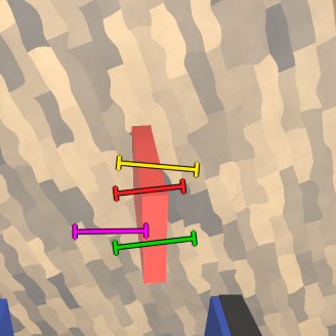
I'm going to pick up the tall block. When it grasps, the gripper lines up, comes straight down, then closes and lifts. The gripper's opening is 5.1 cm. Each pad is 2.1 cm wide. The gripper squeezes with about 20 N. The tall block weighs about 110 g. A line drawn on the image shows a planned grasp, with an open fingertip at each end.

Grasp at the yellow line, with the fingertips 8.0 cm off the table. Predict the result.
It's held firmly, and lifts cleanly.
